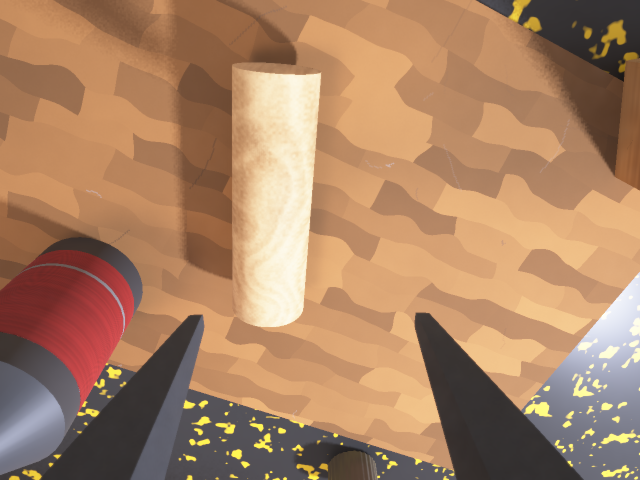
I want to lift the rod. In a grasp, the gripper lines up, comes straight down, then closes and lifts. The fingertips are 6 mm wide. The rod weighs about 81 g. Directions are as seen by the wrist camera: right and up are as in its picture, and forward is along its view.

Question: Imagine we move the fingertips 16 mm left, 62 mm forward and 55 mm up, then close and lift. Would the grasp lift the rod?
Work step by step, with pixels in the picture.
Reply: Open fingertips: (201, 184) and (355, 184)
Their height above the table: 15 mm
Way in: clear.
The fingers overlap it by 23 mm from their tips.
Width at the pads: 38 mm
Once gripped, the pads press on it about 5° from head-on.
Weight: about 81 g
Center of mass: (272, 200), 7 mm horizontally from the middle of where it's gripped
The pads can hold that.
Answer: Yes.

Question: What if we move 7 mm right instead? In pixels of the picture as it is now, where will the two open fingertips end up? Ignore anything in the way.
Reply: (222, 320) and (433, 318)

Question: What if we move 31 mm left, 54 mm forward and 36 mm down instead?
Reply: (165, 377) and (325, 375)

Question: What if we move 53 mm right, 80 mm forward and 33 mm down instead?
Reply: (343, 358) and (484, 356)

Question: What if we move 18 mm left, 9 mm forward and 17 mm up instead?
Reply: (160, 268) and (360, 267)

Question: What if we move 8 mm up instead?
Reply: (203, 298) and (414, 296)

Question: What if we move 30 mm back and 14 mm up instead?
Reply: (177, 289) and (436, 287)

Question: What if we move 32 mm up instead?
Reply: (203, 229) and (414, 228)

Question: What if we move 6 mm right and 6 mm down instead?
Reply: (221, 338) and (432, 336)
